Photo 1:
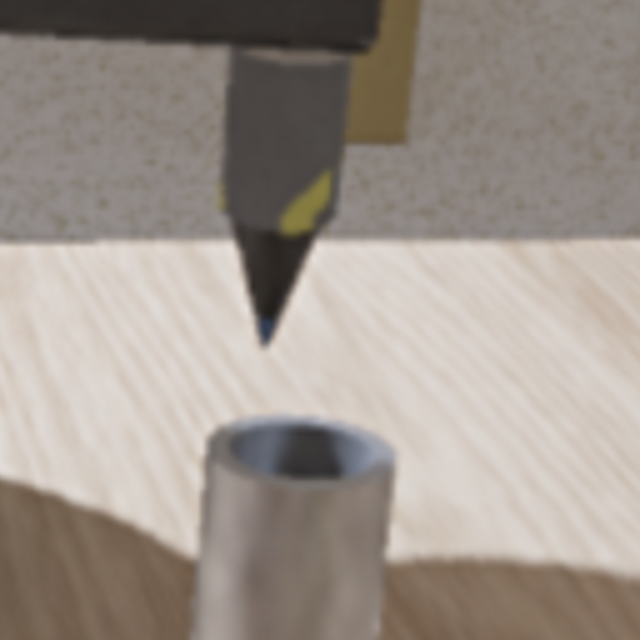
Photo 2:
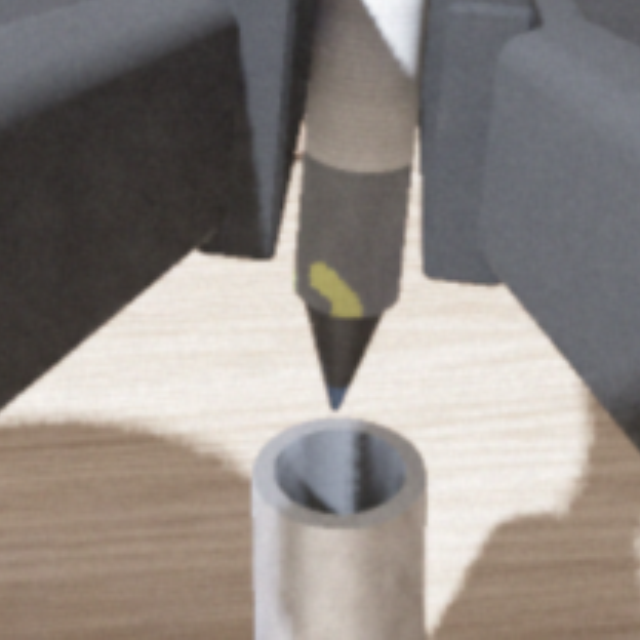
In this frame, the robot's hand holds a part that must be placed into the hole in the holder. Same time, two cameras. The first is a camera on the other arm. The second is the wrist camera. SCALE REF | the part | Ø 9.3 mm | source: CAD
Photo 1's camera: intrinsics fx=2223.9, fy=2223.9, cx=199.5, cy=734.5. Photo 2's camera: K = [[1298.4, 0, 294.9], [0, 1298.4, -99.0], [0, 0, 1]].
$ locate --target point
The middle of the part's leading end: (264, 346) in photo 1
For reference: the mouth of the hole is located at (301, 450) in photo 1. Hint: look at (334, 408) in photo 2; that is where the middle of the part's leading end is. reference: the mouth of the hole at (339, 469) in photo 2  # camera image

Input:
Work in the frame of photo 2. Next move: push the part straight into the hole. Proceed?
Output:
Not yet. Tilt the part's back end 5° left, pivoting on its bottom. Shift the part 3.7 mm away from the camera. Then guide it straight in.
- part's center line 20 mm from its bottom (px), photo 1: (287, 100)
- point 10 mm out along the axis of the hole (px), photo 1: (312, 333)
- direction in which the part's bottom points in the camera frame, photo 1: [-0.07, 0.82, 0.57]
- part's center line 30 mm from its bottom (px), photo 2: (364, 83)
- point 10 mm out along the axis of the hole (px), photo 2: (339, 371)
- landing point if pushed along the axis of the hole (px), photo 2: (335, 496)
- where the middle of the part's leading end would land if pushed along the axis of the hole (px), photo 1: (256, 447)
